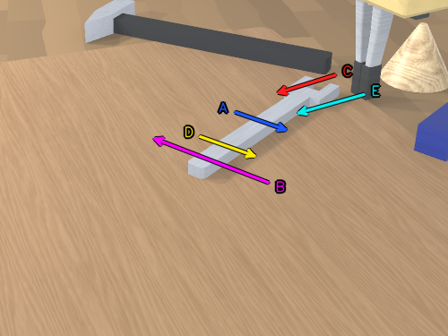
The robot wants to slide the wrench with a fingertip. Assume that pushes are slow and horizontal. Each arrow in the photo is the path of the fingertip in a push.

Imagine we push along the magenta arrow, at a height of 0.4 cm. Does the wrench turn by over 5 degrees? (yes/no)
yes
